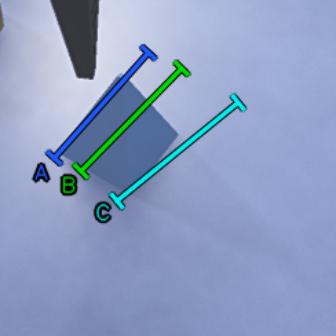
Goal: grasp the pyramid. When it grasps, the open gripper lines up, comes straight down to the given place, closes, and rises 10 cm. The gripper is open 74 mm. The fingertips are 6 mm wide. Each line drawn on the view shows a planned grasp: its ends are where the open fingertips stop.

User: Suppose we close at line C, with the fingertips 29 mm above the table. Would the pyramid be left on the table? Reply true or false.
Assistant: true
